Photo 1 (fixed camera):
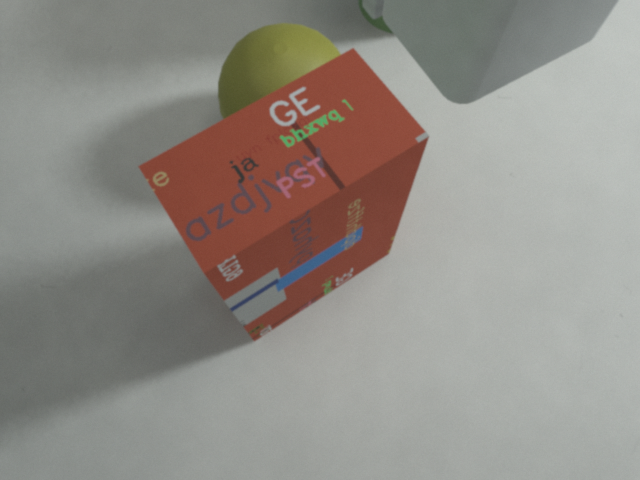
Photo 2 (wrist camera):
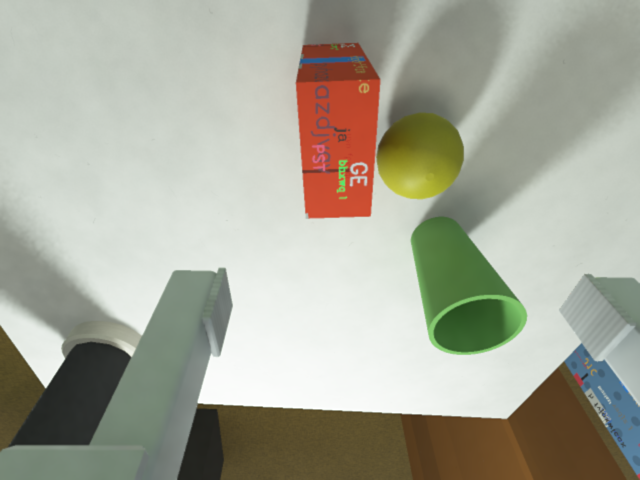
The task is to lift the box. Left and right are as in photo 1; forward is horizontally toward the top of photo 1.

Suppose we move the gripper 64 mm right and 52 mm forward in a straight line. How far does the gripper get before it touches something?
All the way
